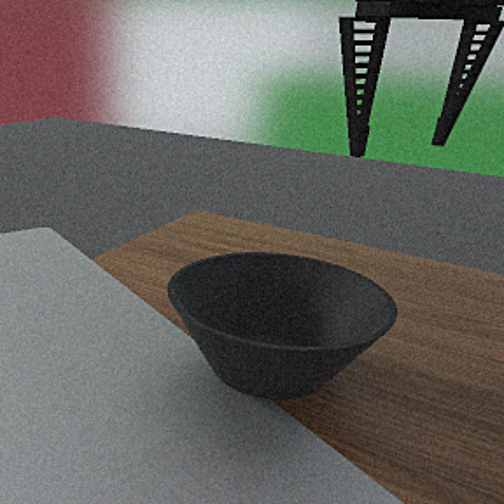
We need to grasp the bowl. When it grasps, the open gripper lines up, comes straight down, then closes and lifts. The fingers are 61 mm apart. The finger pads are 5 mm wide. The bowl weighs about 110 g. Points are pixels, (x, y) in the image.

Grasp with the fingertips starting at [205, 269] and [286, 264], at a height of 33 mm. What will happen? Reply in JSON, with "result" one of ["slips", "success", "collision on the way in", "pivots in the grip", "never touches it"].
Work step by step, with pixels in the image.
Way in: clear.
Between the pads: nothing. They close 13 mm to the side of it.
Answer: {"result": "never touches it"}
